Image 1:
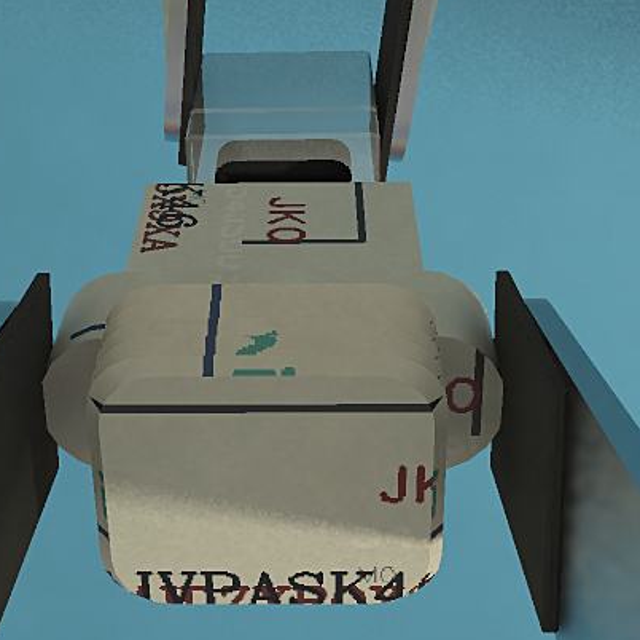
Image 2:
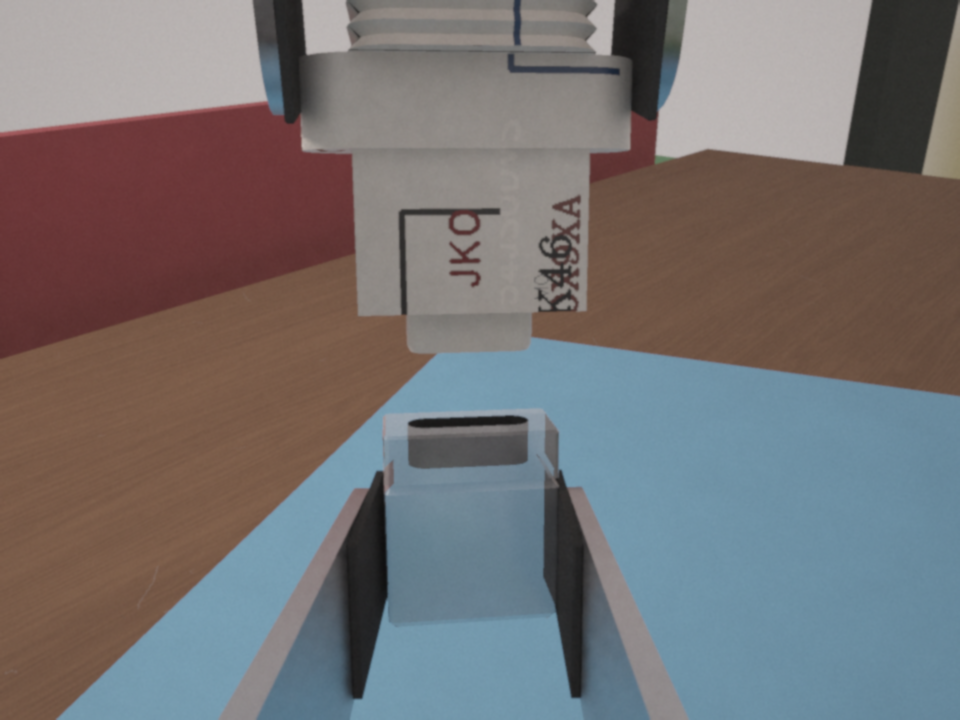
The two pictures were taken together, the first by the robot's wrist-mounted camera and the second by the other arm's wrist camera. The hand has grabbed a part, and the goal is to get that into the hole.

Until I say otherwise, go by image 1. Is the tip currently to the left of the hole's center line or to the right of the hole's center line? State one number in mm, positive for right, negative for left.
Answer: 0
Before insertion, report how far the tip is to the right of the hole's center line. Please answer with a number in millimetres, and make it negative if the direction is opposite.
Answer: 0
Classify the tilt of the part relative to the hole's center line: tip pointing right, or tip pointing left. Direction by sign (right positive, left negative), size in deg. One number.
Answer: 0
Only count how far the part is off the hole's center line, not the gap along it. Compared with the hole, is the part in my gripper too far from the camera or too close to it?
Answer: It's too close to the camera.
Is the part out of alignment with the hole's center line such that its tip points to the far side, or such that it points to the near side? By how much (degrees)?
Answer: 0°
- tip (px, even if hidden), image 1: x=280, y=207
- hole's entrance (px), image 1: x=283, y=178
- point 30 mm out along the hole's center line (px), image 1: x=277, y=312
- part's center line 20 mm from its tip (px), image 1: x=276, y=301
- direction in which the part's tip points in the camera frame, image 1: [0.02, -0.43, 0.90]
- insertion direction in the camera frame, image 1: [0.02, -0.43, 0.90]
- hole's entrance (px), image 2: x=468, y=421
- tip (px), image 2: x=469, y=349
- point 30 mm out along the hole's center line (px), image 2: x=466, y=207
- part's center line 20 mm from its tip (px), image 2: x=468, y=200
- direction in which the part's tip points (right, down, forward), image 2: [0.01, 0.98, 0.21]
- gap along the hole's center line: 11 mm
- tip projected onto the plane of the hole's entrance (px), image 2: x=470, y=425
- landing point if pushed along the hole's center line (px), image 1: x=282, y=164
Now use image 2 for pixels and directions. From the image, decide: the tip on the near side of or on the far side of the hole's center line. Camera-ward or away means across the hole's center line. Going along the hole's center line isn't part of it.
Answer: near side
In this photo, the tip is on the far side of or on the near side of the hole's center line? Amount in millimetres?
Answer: near side, 2 mm
